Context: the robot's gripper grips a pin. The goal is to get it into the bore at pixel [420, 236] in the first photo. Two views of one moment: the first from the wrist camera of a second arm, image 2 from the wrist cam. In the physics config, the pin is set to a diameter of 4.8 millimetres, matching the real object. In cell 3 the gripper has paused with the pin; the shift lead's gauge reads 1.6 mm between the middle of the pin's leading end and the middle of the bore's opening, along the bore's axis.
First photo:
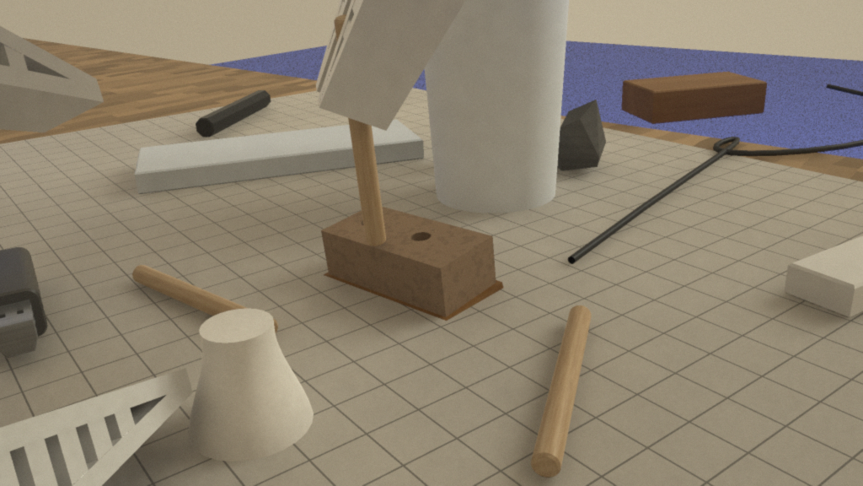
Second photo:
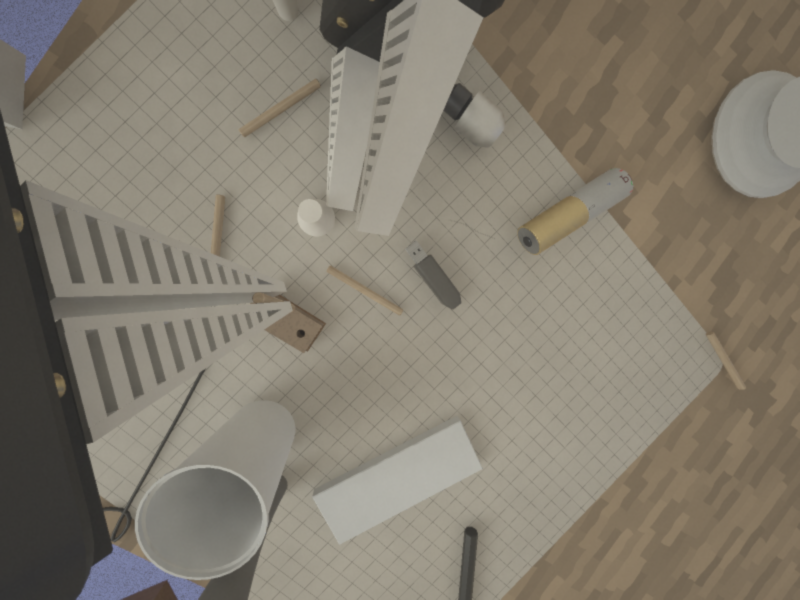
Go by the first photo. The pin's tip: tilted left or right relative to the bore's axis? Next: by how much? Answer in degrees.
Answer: left, 0.6°
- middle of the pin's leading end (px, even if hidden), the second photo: (291, 308)
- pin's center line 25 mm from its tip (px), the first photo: (363, 147)
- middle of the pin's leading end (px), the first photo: (376, 241)
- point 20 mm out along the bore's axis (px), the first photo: (411, 159)
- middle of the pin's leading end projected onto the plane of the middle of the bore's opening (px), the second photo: (291, 308)
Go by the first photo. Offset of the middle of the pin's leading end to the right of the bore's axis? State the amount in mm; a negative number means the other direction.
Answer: -10.8
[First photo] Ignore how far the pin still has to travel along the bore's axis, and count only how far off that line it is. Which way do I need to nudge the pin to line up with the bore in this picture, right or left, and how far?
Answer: Right, 10.8 mm
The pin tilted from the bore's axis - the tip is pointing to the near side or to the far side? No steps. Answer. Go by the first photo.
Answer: far side
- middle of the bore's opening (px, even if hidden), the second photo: (273, 317)
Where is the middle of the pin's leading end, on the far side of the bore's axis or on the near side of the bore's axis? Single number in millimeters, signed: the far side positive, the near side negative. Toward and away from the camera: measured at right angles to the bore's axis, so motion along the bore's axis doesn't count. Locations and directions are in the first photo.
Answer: -2.9
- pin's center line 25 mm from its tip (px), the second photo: (278, 304)
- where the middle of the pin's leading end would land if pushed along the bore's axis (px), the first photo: (377, 247)
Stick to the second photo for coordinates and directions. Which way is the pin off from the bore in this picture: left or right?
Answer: right
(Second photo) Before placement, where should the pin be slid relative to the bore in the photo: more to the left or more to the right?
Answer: It should be slid more to the left.
